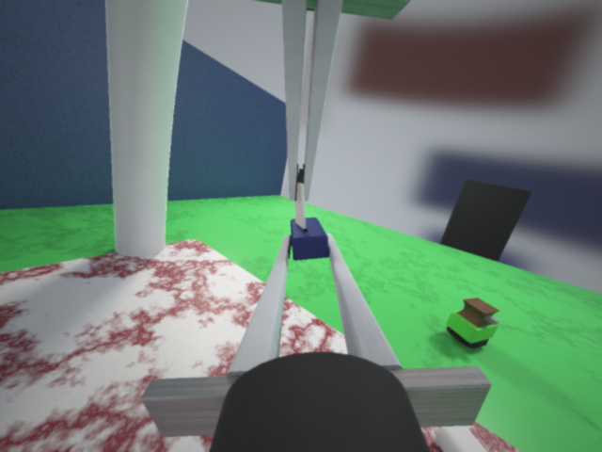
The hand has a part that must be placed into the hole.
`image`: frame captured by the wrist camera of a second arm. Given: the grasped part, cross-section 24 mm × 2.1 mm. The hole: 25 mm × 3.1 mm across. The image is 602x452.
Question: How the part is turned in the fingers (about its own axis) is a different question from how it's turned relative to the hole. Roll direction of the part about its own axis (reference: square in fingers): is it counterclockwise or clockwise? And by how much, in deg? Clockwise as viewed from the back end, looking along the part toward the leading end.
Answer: counterclockwise, 11°

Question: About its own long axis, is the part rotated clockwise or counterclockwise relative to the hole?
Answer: counterclockwise

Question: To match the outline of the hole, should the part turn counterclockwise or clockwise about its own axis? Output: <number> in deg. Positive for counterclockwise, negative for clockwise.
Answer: -11

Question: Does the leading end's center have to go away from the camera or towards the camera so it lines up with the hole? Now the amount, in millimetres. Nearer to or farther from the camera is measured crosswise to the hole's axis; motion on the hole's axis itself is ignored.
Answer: Hard to tell from this view: somewhere between 5.0 mm towards and 7.0 mm away. A closer look or another angle would help.

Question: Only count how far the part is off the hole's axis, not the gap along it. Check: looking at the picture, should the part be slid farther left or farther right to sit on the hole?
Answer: Farther right

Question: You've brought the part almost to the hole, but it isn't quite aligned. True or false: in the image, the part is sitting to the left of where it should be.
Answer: True

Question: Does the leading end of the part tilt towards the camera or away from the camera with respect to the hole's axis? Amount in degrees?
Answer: towards, 3°

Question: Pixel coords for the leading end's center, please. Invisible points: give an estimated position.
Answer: (300, 225)

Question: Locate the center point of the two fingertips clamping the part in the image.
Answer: (298, 200)

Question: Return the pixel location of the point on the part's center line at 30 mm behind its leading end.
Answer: (298, 186)

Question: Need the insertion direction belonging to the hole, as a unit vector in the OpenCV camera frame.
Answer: [0.06, 0.96, 0.27]

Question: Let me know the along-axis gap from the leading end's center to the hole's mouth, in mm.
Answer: 2.0 mm

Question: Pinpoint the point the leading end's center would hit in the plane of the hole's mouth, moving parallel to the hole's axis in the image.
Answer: (300, 227)

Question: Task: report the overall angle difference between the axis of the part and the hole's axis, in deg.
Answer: 4°
